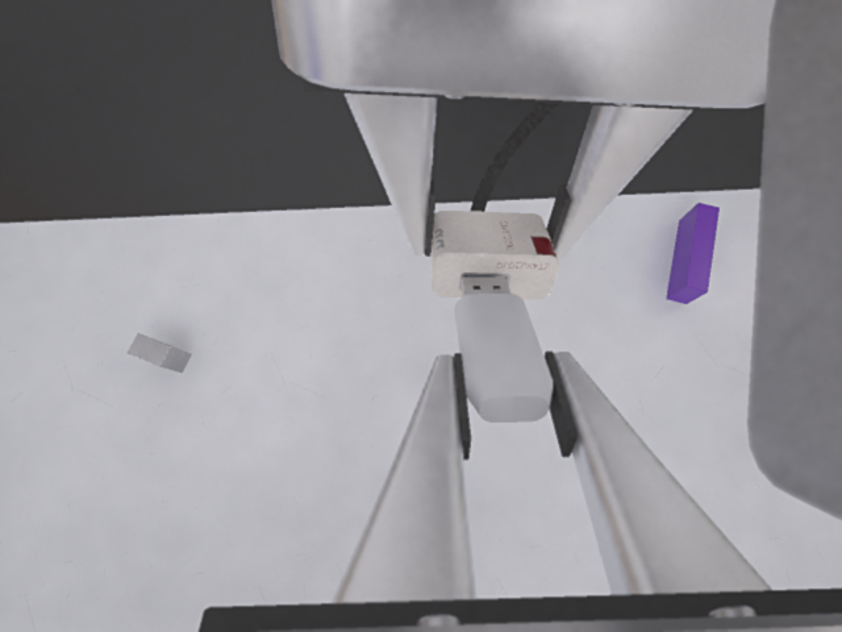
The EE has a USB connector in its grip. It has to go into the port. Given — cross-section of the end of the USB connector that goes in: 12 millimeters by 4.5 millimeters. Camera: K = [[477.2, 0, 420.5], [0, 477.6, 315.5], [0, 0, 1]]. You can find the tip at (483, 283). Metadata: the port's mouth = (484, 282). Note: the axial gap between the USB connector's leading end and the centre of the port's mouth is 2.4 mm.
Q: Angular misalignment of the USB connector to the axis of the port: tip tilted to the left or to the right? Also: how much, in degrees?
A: Left, 2 degrees
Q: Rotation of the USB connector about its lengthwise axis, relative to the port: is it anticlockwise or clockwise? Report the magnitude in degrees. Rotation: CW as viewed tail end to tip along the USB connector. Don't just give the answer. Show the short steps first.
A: Across its tip, its midline runs from (461, 284) to (505, 283)
Matched to the port, that would run from (461, 282) to (505, 284)
So it's rolled about 4° anticlockwise
Final answer: Anticlockwise, 4 degrees
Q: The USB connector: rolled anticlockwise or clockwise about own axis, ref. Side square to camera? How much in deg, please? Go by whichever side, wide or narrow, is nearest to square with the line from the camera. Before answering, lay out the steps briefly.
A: Across its tip, its midline runs from (461, 284) to (505, 283)
Square to the camera, that would run from (462, 288) to (504, 278)
So it's rolled about 15° clockwise
Final answer: Clockwise, 15 degrees
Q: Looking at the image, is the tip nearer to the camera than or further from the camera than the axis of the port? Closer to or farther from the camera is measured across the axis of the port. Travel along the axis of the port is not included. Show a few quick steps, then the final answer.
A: Tip at (483, 283), port at (484, 282)
Gap along the axis ≈ 2.4 mm
Pushed straight in, it lands at (482, 278)
Its miss has a component of 4.7 px nearer to the camera
Scale that way ≈ 2.74 px/mm
Offset = 4.7 / 2.74 = 1.7 mm
Final answer: Nearer
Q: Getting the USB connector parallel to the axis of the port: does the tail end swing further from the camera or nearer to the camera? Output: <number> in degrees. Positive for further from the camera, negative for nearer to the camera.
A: 8
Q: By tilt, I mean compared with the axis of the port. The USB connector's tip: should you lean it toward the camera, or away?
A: toward
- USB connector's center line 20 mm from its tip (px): (493, 327)
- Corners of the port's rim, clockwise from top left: (463, 275), (507, 276), (504, 289), (461, 288)
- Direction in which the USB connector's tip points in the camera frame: [-0.02, -0.58, 0.82]
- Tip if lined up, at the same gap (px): (485, 288)
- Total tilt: 8 degrees
